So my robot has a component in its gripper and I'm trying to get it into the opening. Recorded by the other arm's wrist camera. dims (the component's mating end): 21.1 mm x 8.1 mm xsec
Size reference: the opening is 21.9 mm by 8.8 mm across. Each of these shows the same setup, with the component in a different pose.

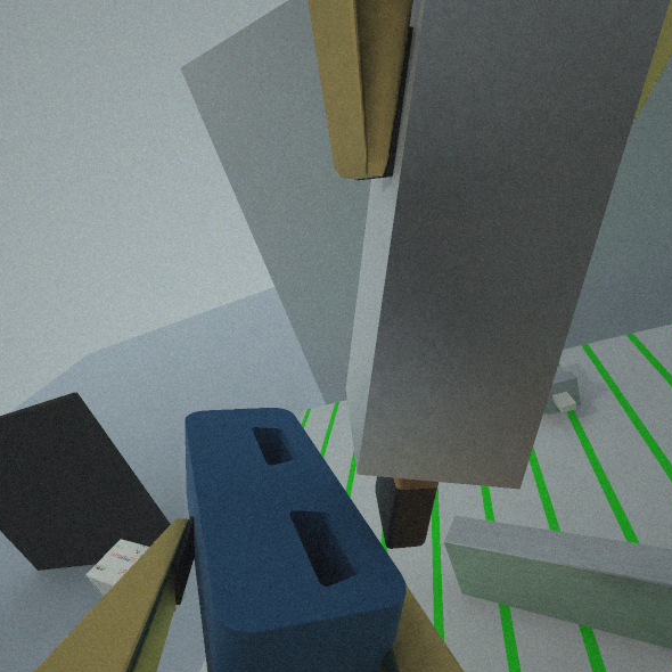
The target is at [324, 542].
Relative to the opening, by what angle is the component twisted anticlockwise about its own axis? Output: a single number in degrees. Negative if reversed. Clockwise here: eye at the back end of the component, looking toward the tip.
-19
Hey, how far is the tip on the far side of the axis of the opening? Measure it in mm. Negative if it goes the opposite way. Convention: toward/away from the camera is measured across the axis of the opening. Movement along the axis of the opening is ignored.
12.4

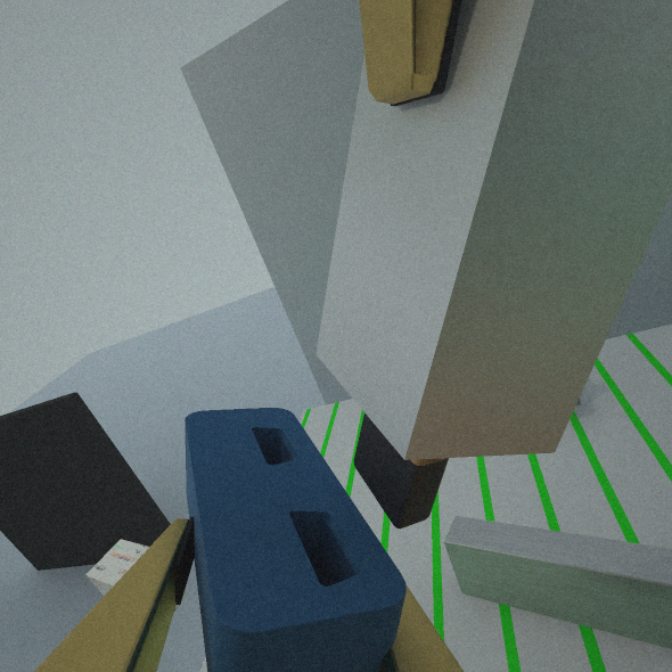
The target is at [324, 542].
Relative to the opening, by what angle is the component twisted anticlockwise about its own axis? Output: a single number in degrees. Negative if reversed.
0
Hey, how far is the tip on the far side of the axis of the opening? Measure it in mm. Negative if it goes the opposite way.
7.4

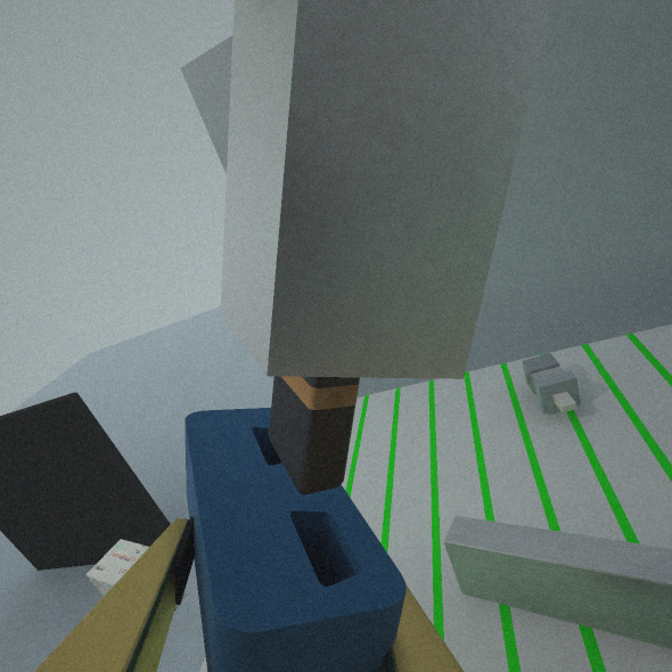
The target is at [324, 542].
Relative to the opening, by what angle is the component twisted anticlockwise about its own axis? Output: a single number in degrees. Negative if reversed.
0
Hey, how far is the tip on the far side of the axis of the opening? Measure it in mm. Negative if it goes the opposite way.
-3.9

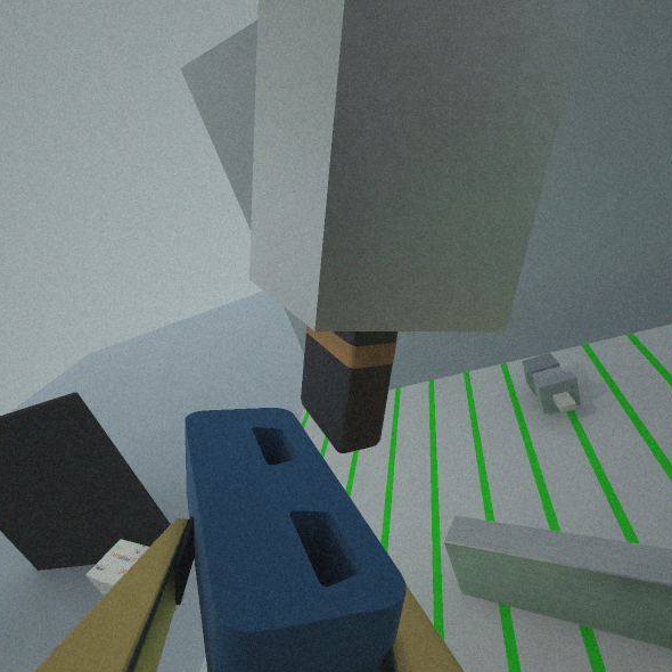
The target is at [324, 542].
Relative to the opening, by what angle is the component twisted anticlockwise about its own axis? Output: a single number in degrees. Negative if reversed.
0
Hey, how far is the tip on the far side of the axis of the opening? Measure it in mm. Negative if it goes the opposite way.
0.0

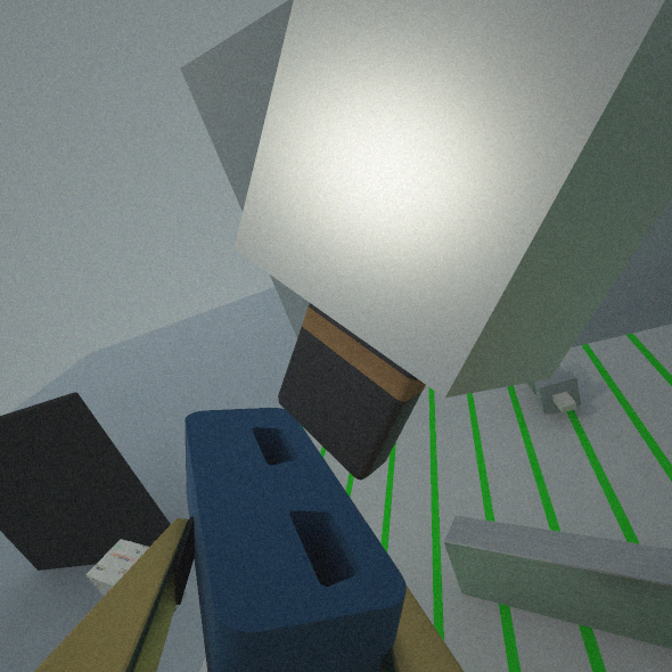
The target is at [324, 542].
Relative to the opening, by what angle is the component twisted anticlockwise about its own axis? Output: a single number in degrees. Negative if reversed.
24
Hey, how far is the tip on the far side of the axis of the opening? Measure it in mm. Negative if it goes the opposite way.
-6.9

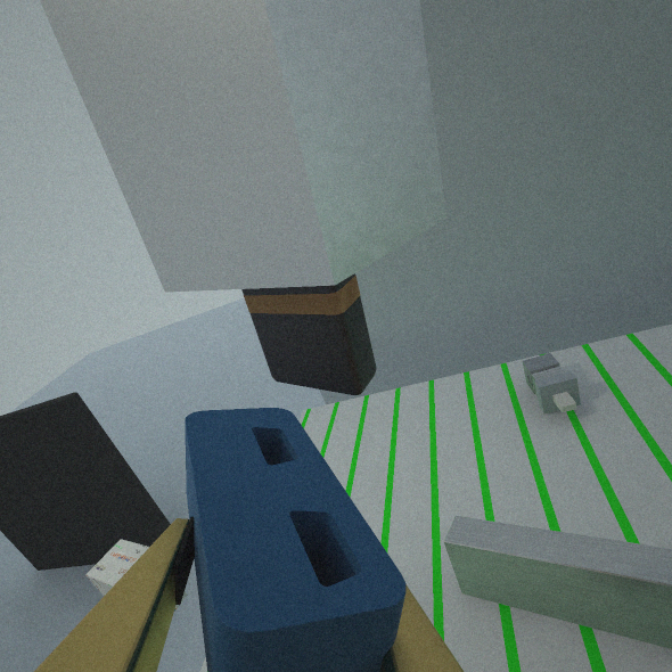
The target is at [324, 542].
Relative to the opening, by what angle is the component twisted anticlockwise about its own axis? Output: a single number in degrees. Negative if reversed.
29
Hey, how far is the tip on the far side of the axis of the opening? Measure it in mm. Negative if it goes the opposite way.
4.5

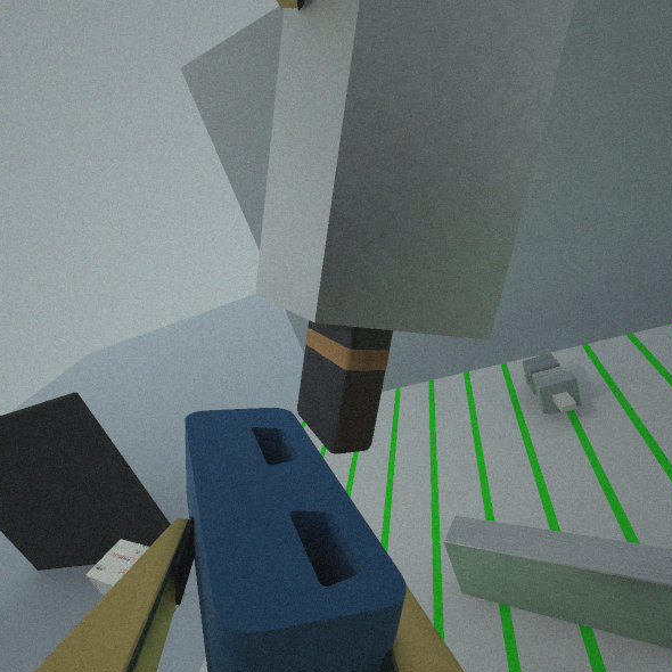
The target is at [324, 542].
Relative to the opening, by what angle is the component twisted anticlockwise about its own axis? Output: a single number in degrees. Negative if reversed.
-1
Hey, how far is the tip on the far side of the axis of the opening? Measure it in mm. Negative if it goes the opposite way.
2.4

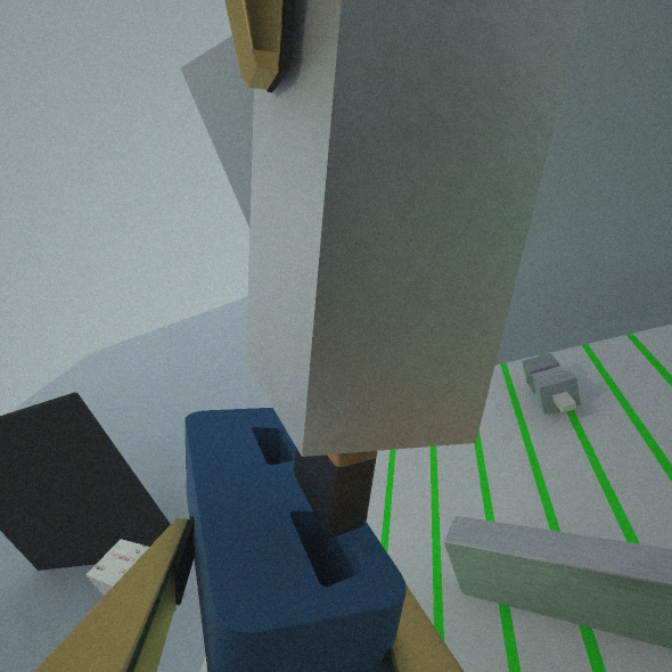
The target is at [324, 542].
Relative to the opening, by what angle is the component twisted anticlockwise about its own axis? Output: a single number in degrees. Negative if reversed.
0
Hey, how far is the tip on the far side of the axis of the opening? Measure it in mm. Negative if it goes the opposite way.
0.2
